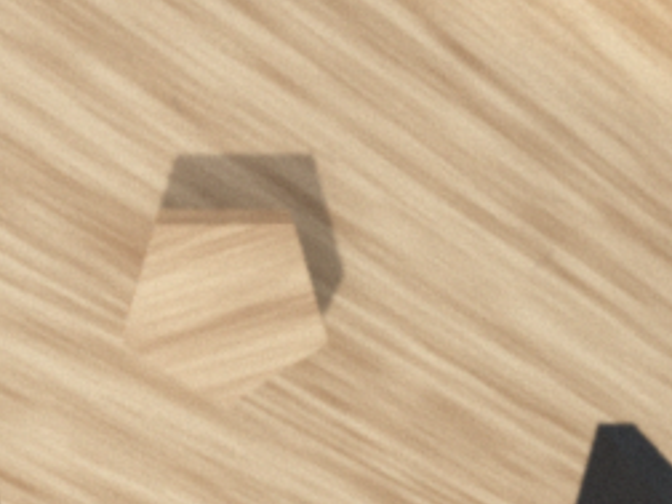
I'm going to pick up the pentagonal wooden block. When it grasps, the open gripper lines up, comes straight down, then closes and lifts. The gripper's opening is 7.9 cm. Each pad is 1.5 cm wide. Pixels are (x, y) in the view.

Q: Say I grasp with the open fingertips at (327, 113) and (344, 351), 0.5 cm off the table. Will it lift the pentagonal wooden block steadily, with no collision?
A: No
